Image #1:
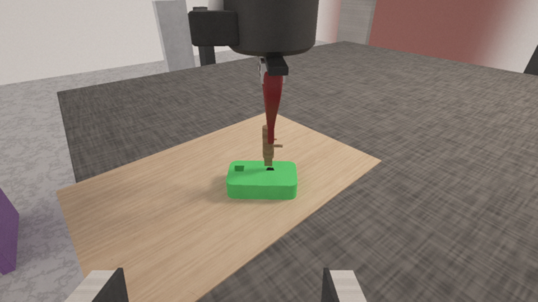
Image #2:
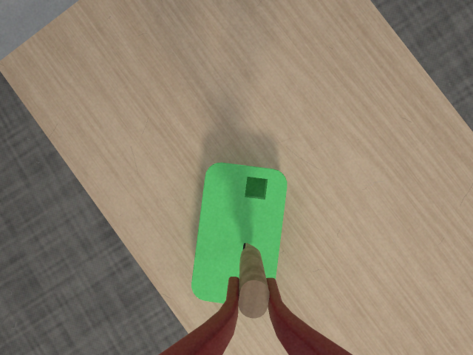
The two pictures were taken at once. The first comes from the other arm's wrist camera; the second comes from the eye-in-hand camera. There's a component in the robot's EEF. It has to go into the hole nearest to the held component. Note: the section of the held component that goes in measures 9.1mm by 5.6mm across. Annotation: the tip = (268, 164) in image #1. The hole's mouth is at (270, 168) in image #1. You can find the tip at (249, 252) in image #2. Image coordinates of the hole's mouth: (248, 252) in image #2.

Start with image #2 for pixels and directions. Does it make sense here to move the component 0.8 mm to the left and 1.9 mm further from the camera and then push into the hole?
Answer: No. Twist the component 2° anticlockwise, as seen from its tail end. Then make that move, and guide it straight in.
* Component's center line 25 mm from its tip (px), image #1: (268, 145)
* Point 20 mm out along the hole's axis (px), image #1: (270, 154)
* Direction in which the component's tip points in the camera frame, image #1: [0.01, 0.84, 0.54]
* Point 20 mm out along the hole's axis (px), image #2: (249, 266)
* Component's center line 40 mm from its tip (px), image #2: (252, 288)
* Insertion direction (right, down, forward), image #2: [0.03, 0.01, 1.00]
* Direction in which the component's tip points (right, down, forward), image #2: [0.03, 0.01, 1.00]
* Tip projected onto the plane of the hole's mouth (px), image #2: (249, 248)
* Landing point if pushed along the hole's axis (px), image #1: (268, 168)
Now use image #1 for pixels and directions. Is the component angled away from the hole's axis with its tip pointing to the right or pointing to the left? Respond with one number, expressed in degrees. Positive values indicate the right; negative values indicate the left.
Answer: 0
